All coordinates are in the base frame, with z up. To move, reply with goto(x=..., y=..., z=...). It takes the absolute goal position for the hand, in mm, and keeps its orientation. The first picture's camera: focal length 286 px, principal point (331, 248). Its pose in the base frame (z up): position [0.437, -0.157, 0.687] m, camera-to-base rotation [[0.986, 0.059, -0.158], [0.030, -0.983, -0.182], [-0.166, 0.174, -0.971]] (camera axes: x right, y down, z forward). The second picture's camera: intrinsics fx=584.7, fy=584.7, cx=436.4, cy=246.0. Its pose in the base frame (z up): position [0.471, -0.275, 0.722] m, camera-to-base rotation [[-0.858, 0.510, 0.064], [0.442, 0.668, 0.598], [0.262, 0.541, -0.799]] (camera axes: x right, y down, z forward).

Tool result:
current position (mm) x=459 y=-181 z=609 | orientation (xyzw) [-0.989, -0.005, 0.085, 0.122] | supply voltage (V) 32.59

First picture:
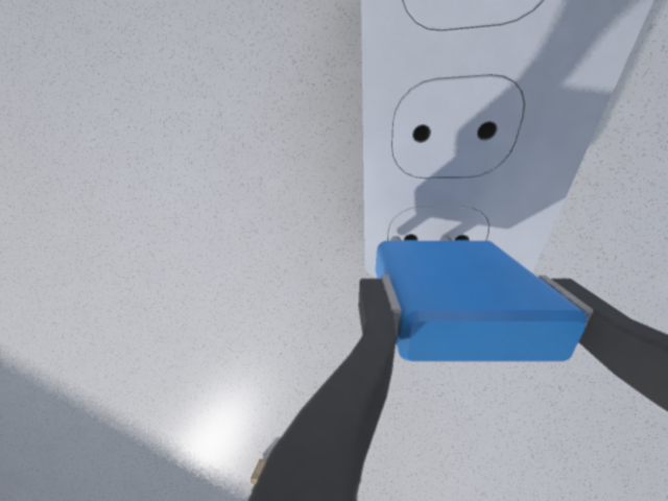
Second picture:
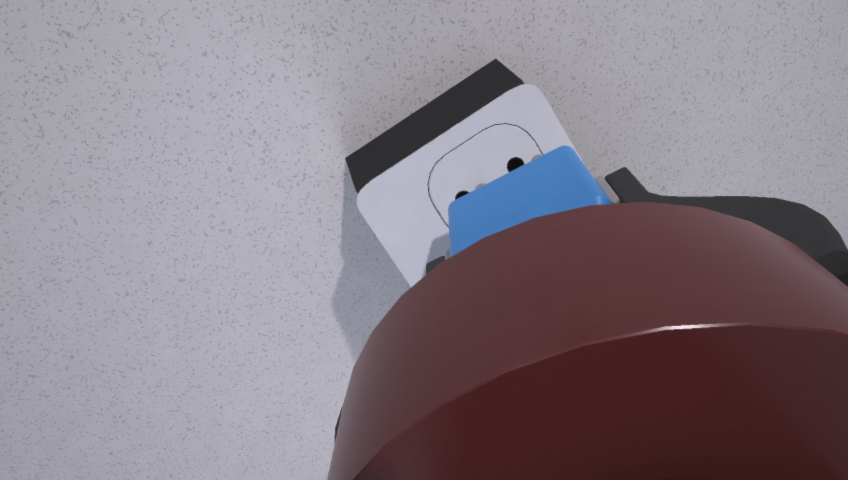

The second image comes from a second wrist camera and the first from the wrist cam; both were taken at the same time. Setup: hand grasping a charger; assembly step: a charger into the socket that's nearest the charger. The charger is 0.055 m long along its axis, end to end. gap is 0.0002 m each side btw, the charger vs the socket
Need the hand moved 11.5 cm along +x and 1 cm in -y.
goto(x=574, y=-191, z=609)
